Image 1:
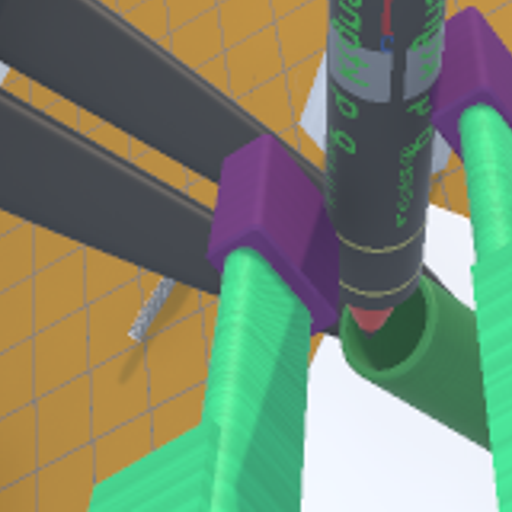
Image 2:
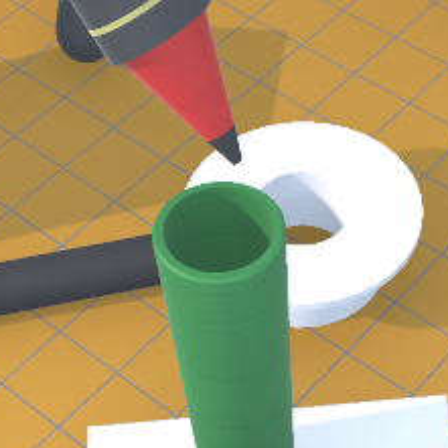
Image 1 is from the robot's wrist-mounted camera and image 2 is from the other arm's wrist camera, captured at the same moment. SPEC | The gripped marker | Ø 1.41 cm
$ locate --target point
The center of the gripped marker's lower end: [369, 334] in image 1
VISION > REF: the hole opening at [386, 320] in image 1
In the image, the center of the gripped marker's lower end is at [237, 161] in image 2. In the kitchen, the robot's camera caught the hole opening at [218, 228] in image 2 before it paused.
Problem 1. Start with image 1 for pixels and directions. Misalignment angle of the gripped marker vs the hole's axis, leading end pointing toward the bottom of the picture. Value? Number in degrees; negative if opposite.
27

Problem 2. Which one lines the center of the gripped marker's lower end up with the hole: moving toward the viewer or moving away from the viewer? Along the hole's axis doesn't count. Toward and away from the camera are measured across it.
Away

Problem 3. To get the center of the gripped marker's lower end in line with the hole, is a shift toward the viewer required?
No

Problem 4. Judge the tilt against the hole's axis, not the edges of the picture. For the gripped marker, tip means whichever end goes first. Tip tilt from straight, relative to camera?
22° away from the camera.

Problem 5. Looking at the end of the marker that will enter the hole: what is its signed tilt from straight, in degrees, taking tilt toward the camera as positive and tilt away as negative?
-22°

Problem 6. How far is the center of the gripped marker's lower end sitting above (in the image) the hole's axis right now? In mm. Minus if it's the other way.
-2.9

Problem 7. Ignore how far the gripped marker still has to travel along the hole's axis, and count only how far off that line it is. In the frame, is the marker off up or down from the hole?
down
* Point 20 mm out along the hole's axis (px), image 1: [316, 275]
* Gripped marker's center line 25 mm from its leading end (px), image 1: [374, 235]
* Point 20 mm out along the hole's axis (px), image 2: [203, 107]
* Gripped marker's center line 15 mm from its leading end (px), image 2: [173, 53]
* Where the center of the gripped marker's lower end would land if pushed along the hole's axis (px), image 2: [241, 204]
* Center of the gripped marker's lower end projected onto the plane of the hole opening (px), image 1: [395, 350]

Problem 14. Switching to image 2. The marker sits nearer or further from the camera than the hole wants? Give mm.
Further, 3.8 mm.

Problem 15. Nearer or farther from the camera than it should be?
farther
